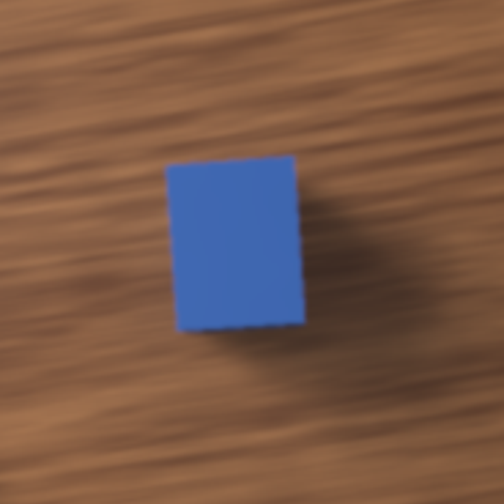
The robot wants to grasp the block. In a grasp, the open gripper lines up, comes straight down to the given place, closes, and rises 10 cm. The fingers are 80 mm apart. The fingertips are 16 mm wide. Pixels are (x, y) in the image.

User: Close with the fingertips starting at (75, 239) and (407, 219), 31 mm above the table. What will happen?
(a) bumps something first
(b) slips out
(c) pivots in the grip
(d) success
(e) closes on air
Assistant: d
